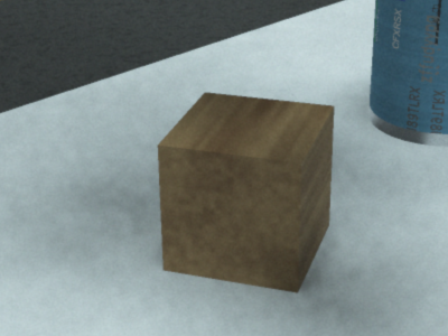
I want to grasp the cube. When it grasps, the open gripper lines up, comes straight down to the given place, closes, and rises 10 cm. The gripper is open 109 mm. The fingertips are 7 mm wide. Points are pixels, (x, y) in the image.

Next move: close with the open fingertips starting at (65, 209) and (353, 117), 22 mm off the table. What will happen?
It slips out as the fingers close.
